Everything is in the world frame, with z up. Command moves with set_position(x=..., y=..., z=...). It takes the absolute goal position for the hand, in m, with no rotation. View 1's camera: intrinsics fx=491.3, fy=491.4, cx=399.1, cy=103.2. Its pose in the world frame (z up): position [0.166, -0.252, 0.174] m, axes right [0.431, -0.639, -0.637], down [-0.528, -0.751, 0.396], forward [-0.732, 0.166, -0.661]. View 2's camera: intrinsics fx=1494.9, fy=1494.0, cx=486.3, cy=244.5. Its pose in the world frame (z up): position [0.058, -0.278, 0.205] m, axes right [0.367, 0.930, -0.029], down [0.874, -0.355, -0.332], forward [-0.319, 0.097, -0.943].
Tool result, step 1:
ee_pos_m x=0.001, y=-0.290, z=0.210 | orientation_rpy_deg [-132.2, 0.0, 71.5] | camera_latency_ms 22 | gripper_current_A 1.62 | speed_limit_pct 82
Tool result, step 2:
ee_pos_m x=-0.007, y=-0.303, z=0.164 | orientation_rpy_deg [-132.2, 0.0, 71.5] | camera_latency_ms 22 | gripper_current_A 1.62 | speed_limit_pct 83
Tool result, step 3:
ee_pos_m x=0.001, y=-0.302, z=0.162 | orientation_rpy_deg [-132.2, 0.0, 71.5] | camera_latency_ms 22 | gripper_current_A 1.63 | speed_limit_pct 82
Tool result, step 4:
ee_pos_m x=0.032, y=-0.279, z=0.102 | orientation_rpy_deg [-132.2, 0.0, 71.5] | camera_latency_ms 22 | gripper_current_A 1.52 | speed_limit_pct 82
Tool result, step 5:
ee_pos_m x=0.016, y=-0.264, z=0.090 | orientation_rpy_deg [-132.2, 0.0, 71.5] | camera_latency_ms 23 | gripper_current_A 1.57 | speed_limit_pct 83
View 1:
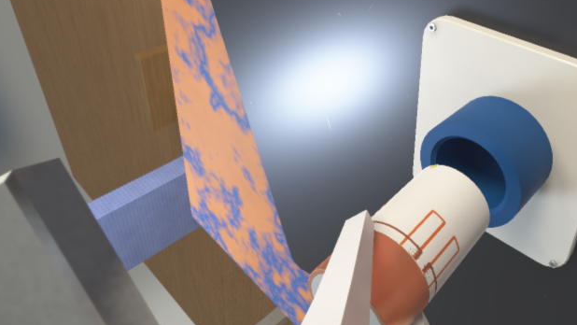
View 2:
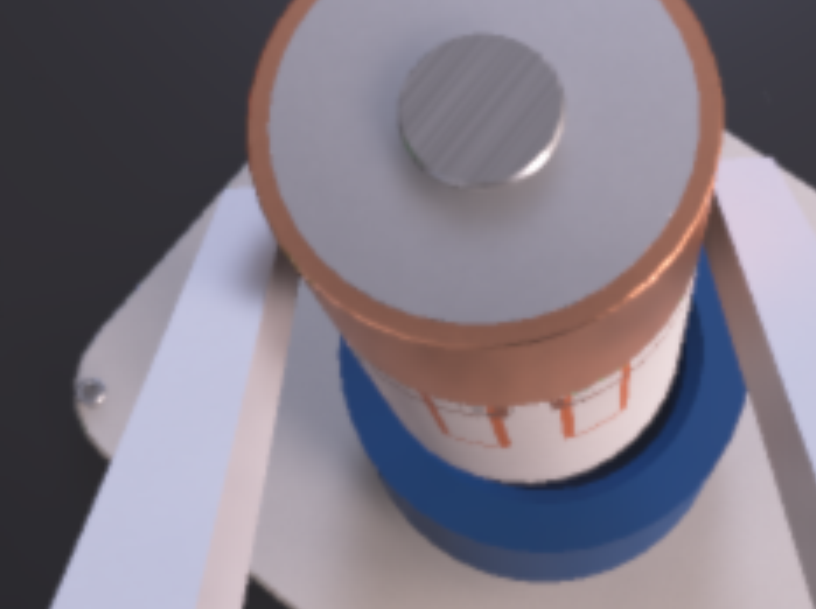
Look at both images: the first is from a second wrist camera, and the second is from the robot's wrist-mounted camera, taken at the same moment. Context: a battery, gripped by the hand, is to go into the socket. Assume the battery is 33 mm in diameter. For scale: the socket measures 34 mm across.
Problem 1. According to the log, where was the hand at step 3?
x=0.001, y=-0.302, z=0.162
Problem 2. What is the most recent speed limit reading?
83%
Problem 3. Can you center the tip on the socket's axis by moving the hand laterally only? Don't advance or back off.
set_position(x=0.014, y=-0.261, z=0.090)
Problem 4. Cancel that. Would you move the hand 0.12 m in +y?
set_position(x=0.016, y=-0.144, z=0.090)
